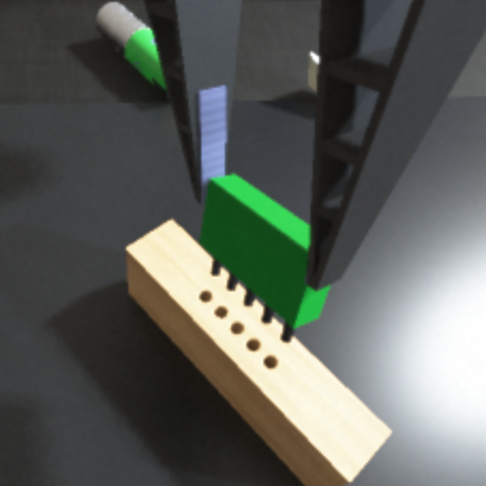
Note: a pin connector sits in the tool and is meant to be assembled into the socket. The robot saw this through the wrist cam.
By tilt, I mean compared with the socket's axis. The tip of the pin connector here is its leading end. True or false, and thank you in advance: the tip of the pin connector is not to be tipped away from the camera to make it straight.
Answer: False
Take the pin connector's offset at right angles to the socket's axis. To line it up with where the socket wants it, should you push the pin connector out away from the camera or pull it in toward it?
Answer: Push out
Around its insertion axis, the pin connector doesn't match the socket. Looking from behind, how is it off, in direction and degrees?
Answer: Clockwise by 10°
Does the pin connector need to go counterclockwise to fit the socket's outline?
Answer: Yes
